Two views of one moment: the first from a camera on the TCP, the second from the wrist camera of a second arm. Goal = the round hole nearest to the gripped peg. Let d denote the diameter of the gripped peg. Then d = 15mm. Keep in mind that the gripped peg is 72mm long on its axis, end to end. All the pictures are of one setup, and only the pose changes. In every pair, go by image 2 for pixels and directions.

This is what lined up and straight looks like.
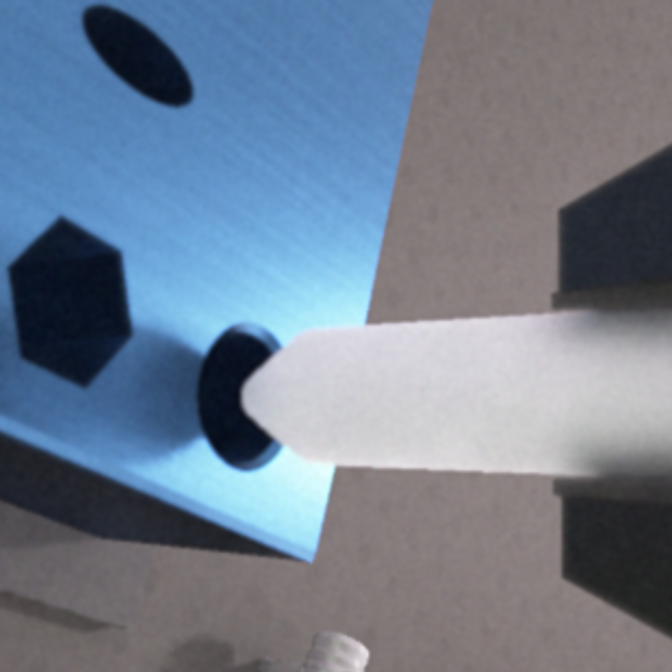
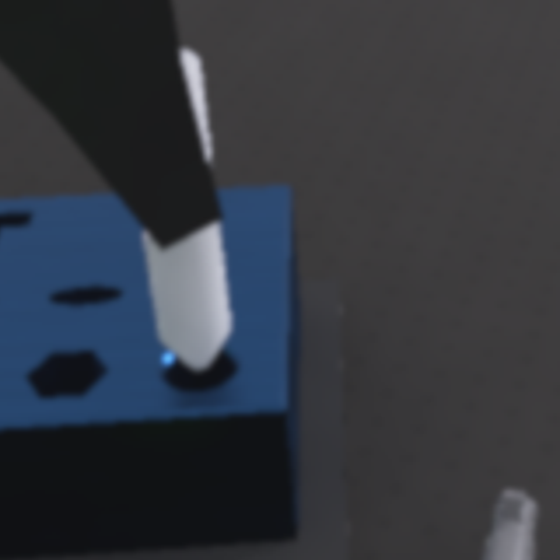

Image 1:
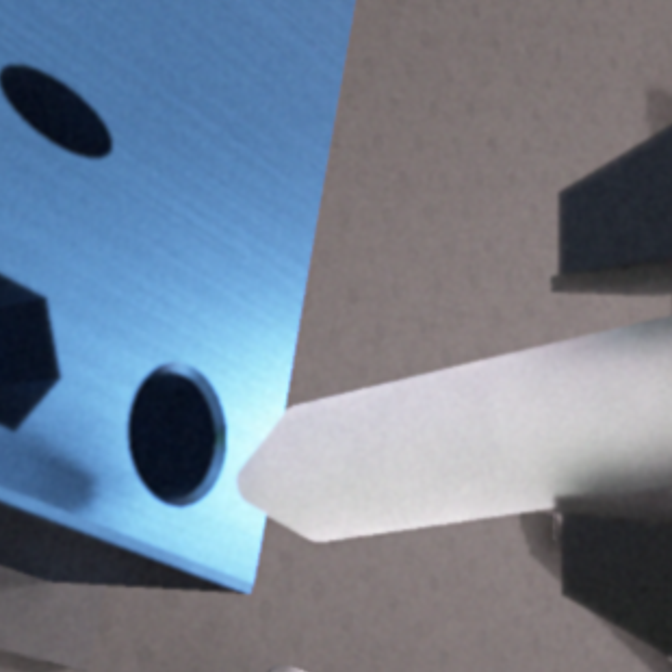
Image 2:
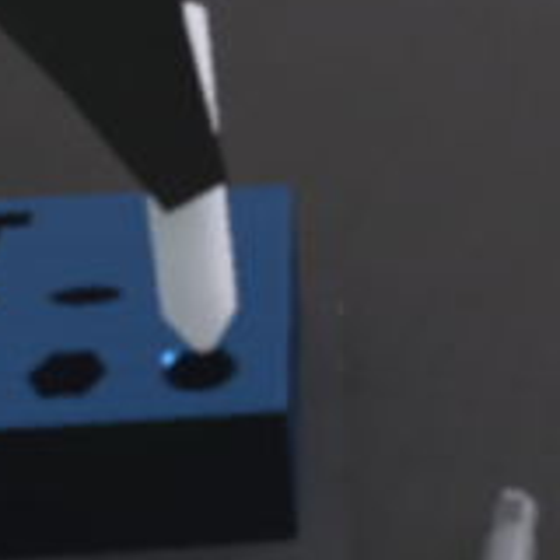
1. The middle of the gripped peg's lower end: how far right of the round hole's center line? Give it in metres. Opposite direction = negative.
0.0014
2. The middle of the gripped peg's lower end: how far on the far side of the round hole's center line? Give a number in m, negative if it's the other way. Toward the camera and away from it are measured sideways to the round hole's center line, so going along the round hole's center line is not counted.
-0.0060
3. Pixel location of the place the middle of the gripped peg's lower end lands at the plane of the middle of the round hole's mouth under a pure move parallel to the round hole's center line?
[208, 382]

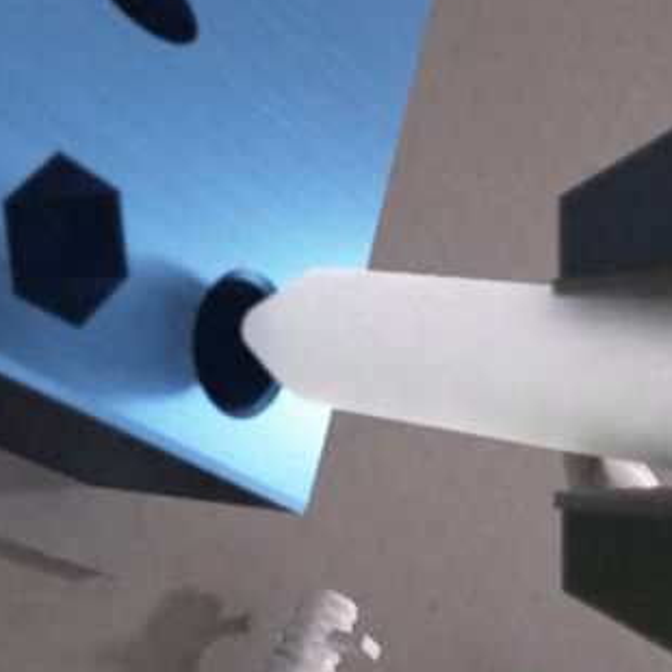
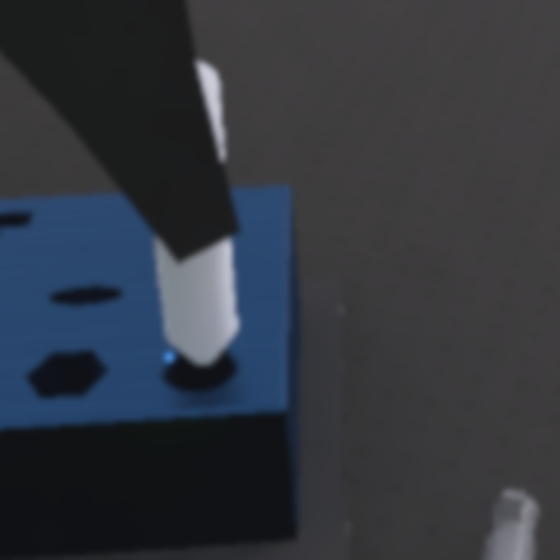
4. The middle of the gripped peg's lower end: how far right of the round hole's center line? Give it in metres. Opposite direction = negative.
0.0011
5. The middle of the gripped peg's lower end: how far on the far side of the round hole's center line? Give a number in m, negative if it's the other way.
0.0022
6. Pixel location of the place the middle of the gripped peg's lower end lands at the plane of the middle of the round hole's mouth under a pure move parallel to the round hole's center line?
[204, 358]

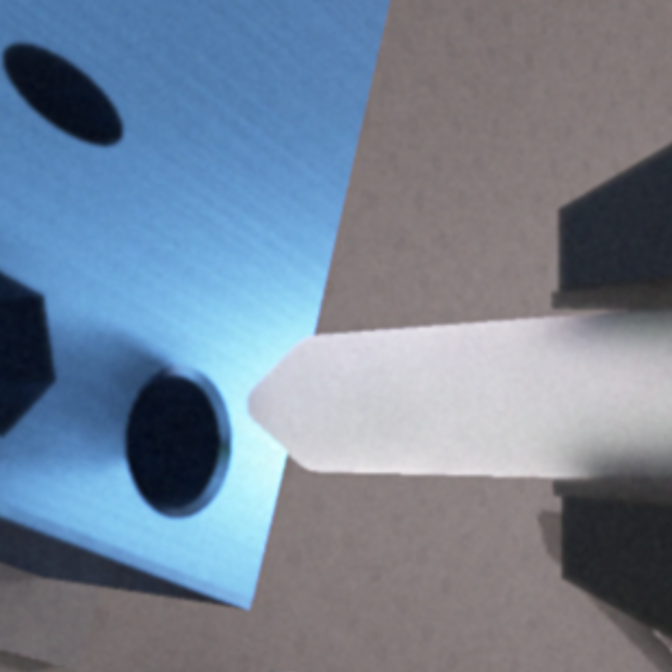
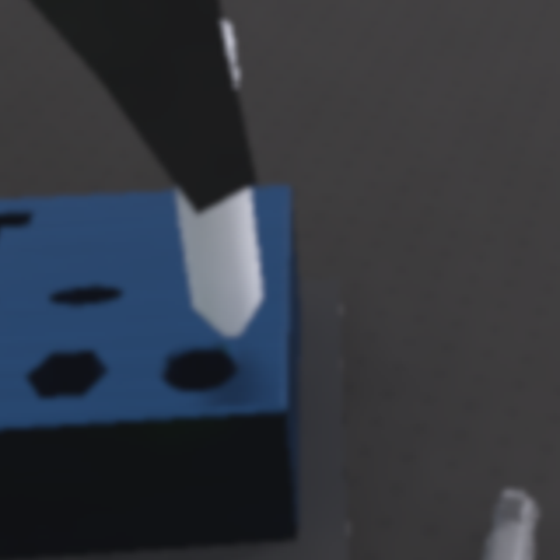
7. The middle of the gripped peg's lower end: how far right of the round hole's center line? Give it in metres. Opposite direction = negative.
0.0078
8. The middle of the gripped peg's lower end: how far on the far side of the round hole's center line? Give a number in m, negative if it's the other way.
0.0060
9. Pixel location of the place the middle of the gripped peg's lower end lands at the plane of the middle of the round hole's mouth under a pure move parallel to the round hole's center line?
[233, 344]
